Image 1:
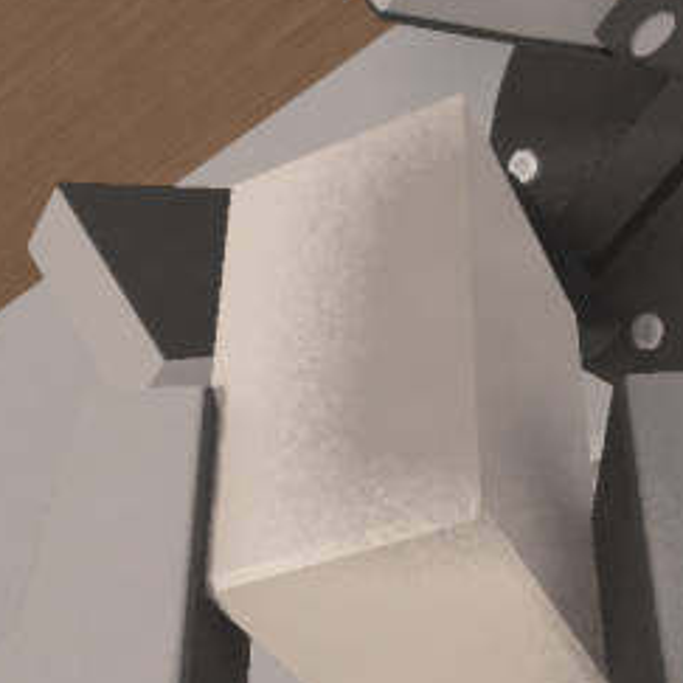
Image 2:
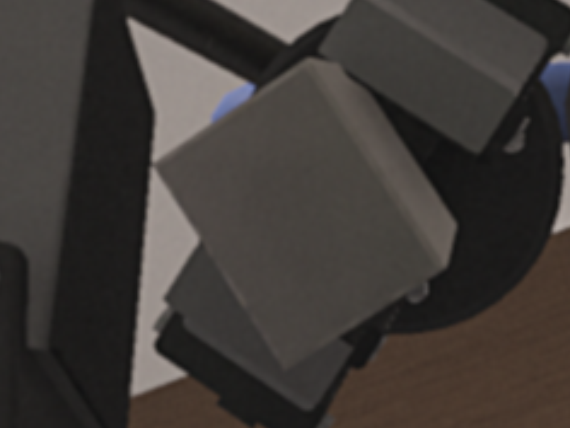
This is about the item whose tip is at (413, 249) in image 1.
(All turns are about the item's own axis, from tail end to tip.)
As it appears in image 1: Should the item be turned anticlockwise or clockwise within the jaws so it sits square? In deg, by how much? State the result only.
Clockwise, 24 deg
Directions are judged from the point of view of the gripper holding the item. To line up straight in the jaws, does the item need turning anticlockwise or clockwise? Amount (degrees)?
Clockwise, 24 deg
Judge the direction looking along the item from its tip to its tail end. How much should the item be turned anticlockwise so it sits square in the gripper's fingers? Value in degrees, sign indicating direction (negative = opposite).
24
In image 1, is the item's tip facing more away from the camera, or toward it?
Away
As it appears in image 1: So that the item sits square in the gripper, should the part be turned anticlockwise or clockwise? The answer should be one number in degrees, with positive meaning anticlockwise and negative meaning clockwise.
-24
